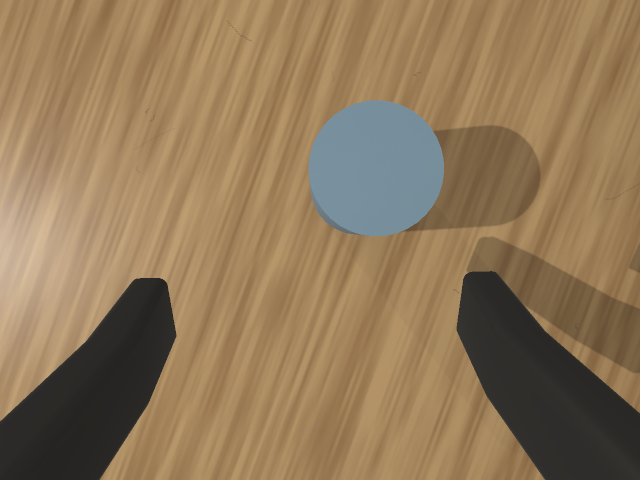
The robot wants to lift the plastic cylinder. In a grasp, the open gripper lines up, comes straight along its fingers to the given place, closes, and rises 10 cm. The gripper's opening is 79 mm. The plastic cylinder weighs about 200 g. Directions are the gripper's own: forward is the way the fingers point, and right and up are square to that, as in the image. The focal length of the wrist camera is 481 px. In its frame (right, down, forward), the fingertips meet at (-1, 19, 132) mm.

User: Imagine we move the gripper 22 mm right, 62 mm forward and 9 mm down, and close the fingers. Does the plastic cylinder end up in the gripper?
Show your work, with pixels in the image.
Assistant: Open fingertips: (270, 238) and (468, 234)
Their height above the table: 97 mm
Way in: clear.
Between the pads: nothing. They close 9 mm short of it.
Answer: No

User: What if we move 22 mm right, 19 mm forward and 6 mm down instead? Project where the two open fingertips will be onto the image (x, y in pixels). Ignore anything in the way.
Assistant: (261, 290) and (511, 285)

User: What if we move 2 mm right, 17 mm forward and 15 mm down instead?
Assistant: (199, 319) and (445, 314)

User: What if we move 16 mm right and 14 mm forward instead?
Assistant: (238, 283) and (501, 278)

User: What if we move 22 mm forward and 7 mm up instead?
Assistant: (187, 249) and (442, 244)

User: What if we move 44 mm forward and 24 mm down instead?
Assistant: (211, 295) and (420, 291)

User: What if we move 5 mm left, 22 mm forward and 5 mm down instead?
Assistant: (177, 284) and (424, 279)

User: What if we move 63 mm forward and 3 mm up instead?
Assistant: (212, 211) and (415, 208)

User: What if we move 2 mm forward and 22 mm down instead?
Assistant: (185, 366) and (449, 360)
